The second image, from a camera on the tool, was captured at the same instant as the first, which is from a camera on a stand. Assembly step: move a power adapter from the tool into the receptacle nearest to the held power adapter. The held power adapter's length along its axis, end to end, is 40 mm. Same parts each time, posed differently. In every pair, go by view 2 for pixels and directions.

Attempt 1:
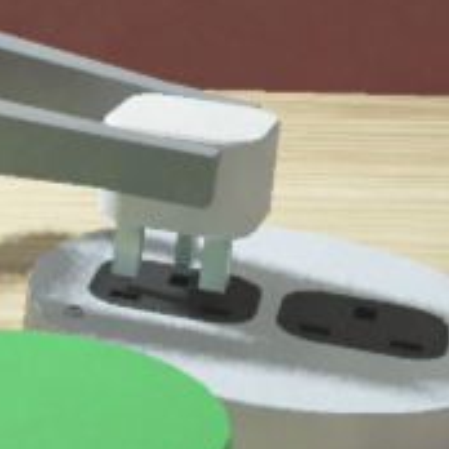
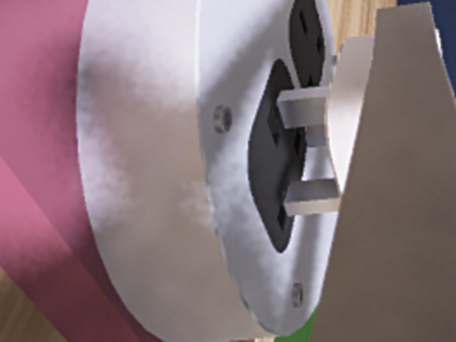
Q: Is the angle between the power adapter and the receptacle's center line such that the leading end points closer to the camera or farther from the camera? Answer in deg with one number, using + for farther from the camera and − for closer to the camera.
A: 2

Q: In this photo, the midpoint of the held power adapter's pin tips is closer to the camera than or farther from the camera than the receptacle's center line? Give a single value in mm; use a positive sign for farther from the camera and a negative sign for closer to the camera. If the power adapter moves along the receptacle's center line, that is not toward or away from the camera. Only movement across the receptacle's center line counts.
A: -4.0

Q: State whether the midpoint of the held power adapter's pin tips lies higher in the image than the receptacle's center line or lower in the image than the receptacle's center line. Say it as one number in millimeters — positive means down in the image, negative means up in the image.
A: -3.2

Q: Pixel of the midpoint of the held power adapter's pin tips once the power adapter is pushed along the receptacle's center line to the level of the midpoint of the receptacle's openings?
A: (276, 135)

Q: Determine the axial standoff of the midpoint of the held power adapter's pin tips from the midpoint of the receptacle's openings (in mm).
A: 3.1 mm

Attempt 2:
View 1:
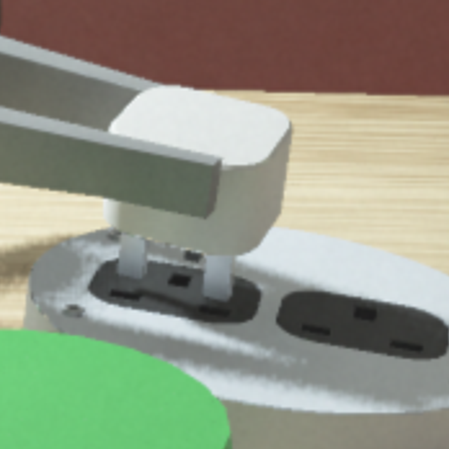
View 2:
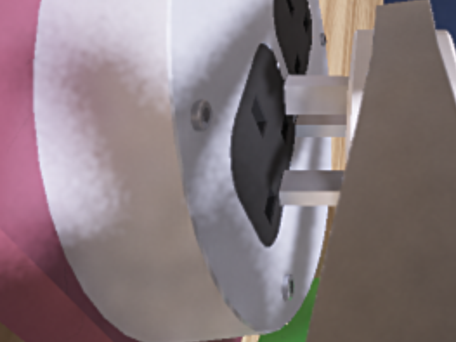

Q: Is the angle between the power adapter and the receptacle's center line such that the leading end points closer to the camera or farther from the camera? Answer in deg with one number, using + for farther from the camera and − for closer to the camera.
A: -7

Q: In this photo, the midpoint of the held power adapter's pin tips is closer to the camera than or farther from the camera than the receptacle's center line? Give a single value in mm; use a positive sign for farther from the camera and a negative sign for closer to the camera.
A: -1.2

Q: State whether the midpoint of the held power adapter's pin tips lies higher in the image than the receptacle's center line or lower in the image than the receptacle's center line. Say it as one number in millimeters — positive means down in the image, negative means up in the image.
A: -3.2

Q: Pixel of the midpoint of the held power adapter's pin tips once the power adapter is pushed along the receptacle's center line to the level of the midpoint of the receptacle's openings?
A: (266, 123)

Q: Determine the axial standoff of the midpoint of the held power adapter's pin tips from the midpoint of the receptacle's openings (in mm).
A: 4.9 mm

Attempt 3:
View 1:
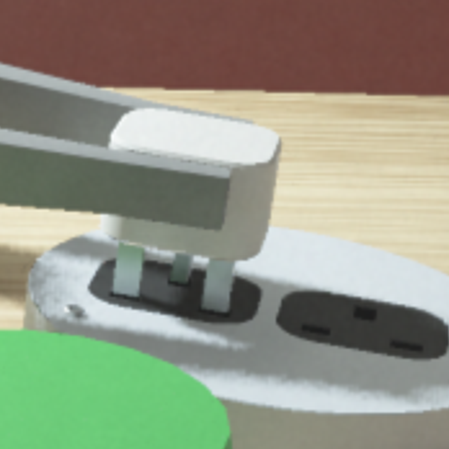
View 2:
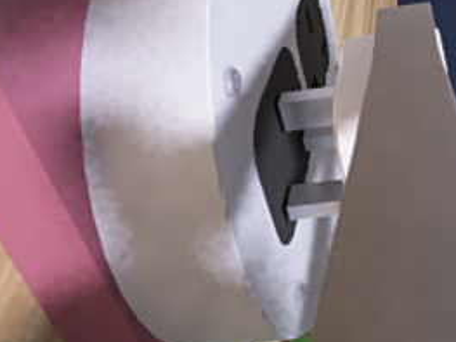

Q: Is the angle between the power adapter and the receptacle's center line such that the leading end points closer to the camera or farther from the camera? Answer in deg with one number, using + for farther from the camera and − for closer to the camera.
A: 0

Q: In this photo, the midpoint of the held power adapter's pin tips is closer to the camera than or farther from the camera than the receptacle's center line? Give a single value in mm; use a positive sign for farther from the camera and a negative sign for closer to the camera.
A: 0.0

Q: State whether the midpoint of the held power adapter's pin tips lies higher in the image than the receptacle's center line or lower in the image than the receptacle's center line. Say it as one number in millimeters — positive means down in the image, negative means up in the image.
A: 0.0

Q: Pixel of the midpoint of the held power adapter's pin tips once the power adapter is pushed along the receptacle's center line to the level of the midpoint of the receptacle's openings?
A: (287, 137)

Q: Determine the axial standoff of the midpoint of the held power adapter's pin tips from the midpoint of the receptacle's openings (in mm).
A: 0.4 mm
